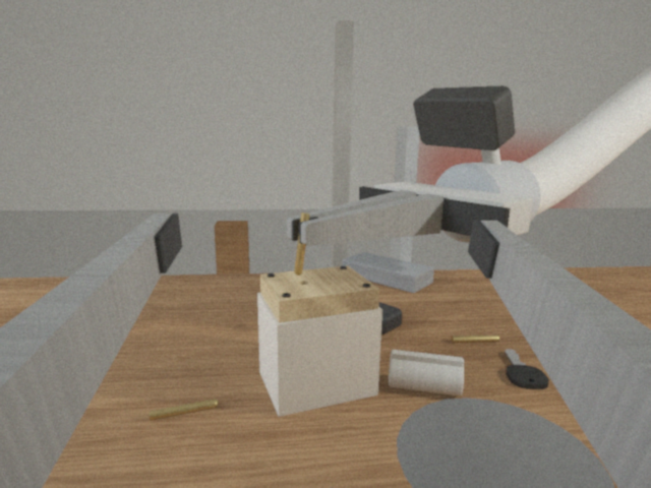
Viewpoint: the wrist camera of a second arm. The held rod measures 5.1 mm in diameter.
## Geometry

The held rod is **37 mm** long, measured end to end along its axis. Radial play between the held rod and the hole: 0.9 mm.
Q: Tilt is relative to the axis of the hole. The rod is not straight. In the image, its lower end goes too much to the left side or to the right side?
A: left
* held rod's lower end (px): (297, 275)
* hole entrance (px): (304, 282)
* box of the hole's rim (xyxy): [298, 280, 310, 284]
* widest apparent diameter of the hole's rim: 12 px
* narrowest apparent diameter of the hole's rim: 4 px
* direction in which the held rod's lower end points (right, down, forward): [-0.13, 0.97, 0.21]
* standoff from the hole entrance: 4.2 mm
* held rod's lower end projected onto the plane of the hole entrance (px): (297, 281)
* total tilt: 7.3°
